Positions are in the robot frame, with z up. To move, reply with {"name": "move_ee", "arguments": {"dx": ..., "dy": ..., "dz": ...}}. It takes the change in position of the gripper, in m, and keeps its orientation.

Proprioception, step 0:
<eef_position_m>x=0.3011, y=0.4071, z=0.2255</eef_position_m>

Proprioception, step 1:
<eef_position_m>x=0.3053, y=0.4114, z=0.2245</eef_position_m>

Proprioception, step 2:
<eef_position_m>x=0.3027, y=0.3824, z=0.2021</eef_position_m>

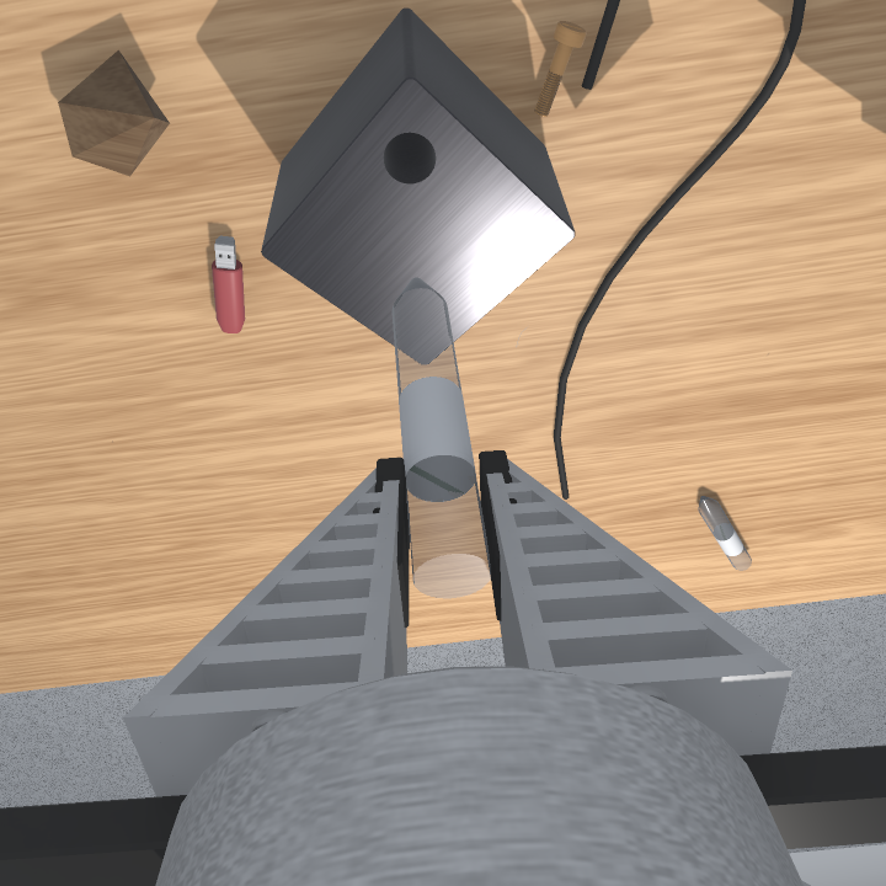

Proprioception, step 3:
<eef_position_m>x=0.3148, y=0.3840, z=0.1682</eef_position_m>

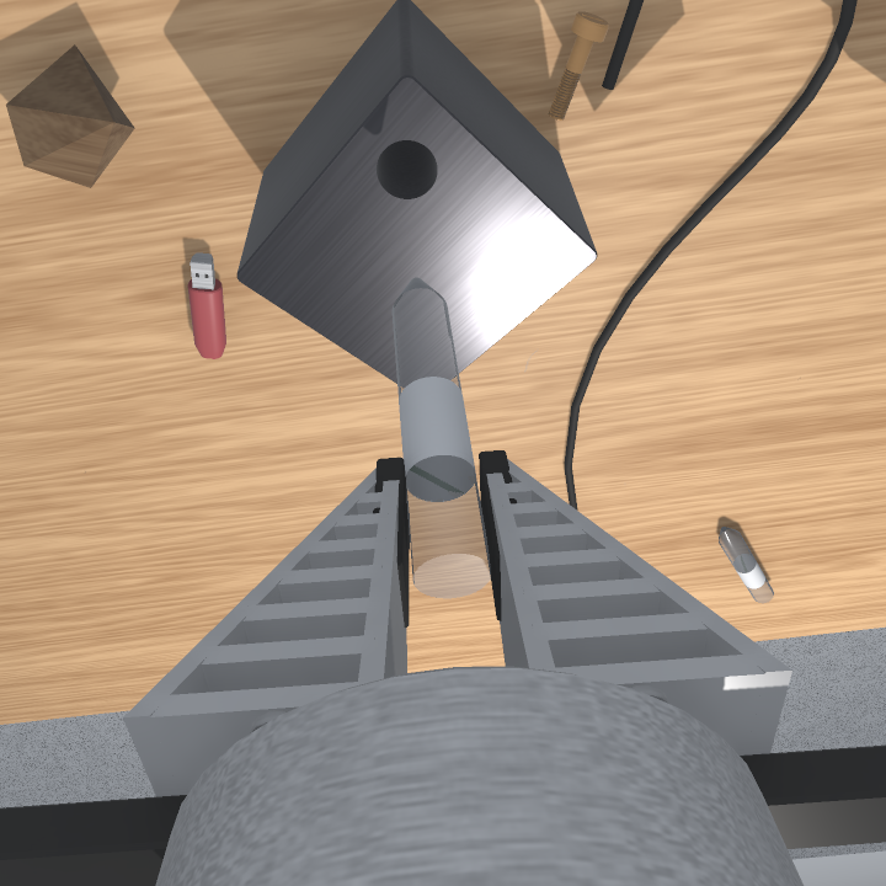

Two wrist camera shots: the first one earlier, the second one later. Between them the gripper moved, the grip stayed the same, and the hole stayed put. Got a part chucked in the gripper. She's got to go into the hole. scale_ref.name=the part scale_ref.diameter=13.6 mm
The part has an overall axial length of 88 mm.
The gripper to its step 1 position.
{"name": "move_ee", "arguments": {"dx": -0.0095, "dy": 0.0274, "dz": 0.0563}}
